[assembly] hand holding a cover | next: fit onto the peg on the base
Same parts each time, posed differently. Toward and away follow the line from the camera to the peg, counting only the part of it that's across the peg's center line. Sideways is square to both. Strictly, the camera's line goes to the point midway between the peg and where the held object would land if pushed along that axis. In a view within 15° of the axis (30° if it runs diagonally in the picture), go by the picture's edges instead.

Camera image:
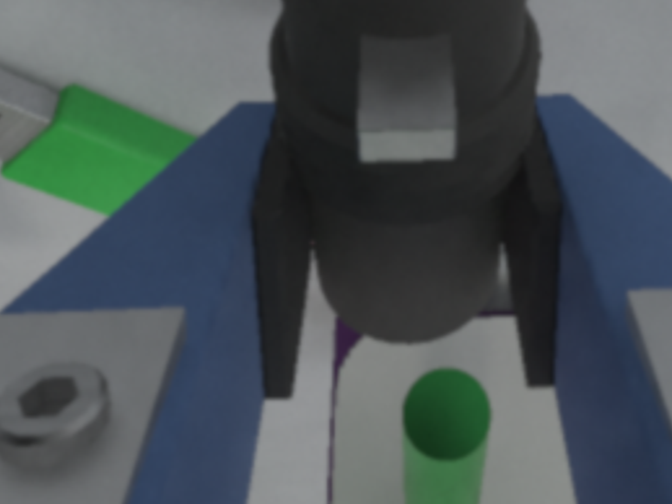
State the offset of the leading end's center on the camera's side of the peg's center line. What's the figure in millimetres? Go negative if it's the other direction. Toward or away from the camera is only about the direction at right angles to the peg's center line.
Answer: -4.8

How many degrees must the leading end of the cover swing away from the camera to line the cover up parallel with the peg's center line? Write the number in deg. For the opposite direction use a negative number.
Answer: 2

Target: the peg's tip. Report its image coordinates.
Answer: [446, 412]

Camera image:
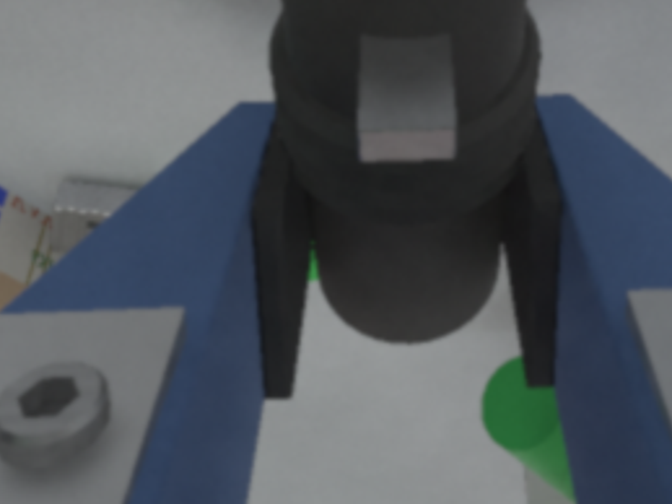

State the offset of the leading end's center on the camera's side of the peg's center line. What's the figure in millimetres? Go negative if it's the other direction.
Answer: -3.3

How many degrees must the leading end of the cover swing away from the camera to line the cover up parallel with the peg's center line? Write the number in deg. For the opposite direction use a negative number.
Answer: -18

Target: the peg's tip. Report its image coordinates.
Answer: [522, 401]

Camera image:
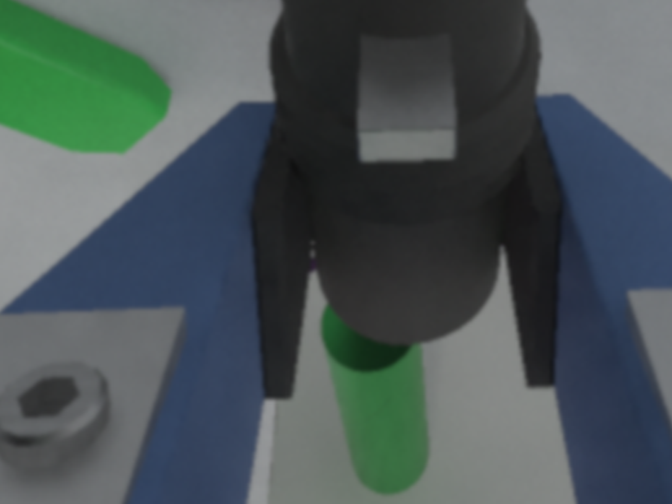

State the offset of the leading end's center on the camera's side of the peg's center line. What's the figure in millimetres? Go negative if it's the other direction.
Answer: -1.3

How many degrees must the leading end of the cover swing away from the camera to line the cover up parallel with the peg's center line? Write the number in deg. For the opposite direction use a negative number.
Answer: 2

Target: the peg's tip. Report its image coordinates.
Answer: [370, 322]

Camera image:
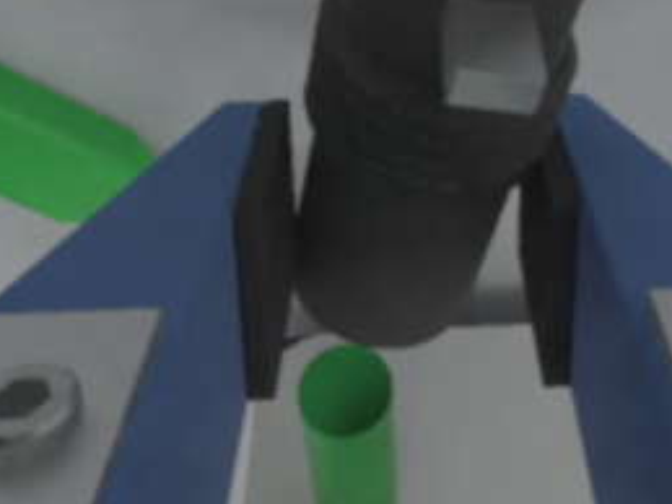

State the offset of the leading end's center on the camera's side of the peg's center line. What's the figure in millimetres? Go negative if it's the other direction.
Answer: -1.6

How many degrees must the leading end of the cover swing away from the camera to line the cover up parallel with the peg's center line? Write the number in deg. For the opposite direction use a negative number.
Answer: 1

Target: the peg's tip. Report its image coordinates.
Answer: [345, 389]

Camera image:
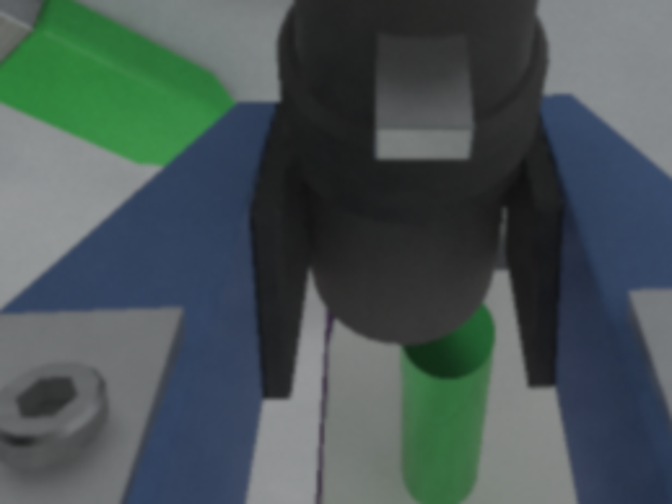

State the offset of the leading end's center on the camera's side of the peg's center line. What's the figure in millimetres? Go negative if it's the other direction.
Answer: -0.5

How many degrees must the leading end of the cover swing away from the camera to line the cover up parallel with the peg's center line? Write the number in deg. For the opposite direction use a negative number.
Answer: 0

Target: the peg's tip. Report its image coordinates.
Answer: [448, 331]

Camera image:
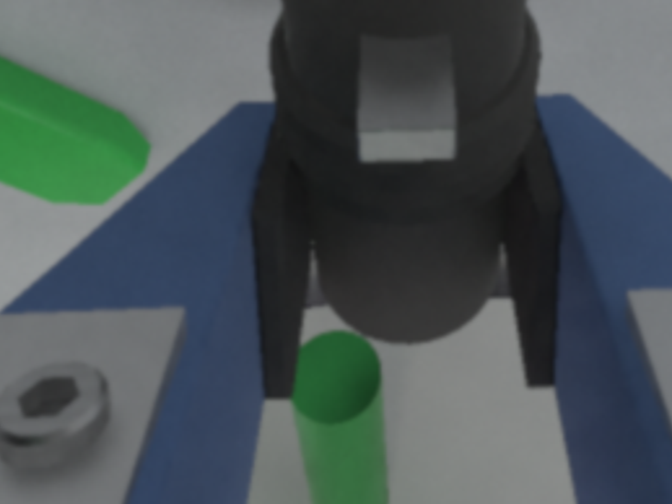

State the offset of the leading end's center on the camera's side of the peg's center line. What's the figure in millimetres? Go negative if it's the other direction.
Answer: -1.7

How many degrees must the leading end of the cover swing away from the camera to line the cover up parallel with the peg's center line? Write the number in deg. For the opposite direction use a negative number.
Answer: 0

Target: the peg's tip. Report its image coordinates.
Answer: [334, 375]
